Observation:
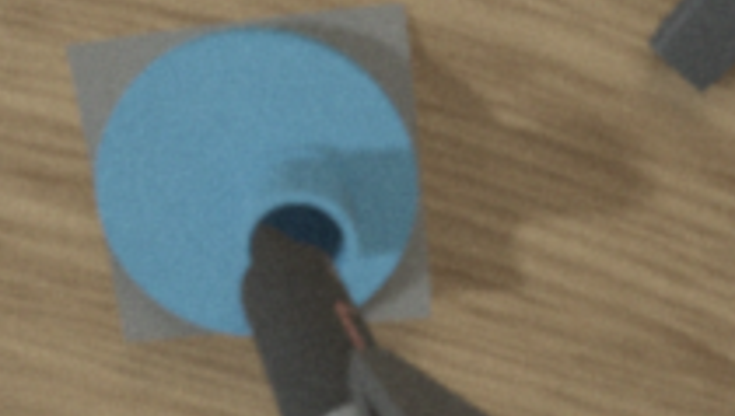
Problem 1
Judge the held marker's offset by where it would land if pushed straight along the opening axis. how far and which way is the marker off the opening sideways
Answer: 7.5 mm left
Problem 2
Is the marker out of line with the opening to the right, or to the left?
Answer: left
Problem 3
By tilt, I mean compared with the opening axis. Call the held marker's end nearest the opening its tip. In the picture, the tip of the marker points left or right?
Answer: left
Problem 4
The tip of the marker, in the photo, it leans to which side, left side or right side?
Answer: left
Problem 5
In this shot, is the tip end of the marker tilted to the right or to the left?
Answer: It's tilted to the left.
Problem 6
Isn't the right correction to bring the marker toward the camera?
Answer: No
